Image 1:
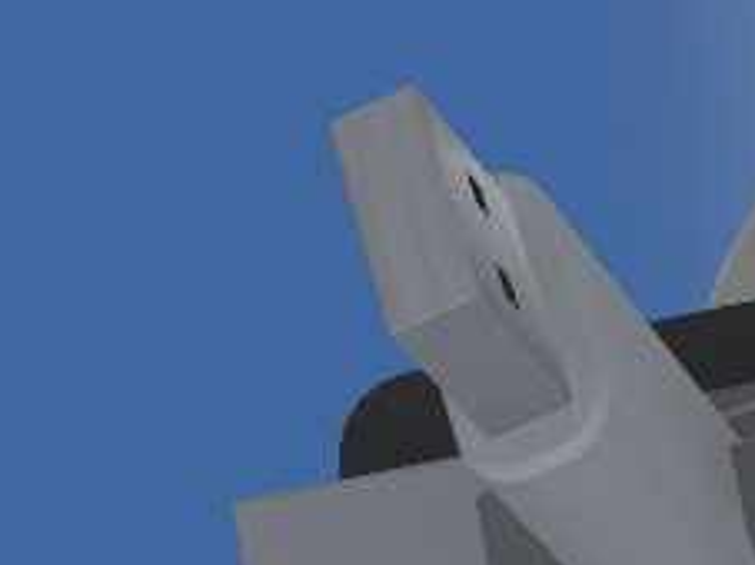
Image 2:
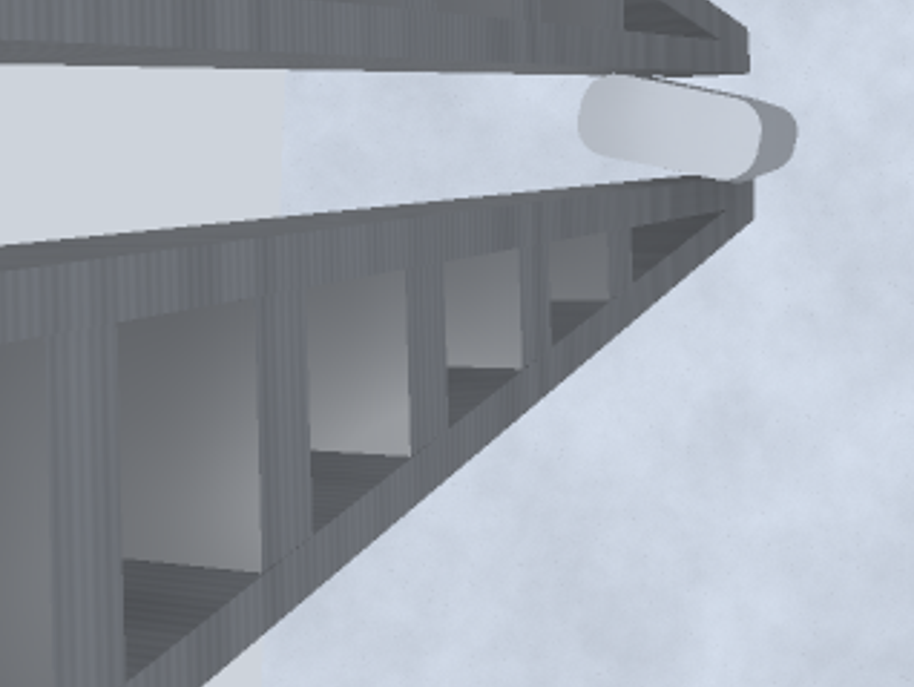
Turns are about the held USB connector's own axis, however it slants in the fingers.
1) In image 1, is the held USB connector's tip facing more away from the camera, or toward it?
toward
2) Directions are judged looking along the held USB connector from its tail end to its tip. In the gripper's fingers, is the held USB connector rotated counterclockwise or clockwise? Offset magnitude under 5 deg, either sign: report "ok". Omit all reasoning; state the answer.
clockwise
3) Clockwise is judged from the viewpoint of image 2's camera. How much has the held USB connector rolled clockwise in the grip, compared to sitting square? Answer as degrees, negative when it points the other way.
+14
